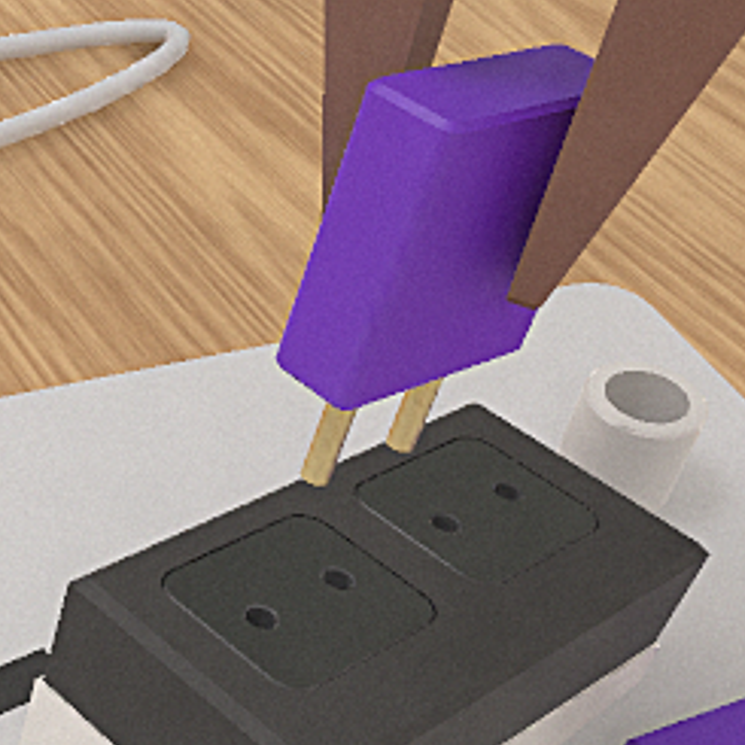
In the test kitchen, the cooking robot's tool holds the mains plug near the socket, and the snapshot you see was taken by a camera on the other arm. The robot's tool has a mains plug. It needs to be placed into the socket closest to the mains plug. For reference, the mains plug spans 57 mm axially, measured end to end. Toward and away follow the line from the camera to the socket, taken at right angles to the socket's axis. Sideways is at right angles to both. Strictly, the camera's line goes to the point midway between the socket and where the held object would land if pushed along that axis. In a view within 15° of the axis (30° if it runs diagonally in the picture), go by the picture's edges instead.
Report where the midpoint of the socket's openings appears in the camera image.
[300, 596]
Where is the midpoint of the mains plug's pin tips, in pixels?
[357, 462]
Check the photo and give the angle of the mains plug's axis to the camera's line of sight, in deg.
58.7°
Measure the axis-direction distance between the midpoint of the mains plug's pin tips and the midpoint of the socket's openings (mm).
28.1 mm
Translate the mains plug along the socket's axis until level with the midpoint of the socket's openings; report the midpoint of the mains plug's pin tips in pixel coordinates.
[299, 604]
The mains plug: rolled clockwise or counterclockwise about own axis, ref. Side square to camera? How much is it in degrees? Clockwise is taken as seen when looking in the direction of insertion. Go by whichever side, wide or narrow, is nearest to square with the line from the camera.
clockwise, 30.3°
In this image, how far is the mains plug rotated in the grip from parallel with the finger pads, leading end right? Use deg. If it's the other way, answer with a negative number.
-3.1
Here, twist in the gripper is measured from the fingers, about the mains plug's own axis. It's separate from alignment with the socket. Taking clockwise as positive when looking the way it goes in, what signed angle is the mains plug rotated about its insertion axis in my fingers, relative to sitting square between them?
23.1°
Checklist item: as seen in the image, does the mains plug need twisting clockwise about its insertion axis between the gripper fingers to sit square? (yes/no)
No
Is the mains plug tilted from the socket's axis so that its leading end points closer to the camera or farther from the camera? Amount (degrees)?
0.0°
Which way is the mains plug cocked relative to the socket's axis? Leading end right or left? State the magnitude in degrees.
0.0°
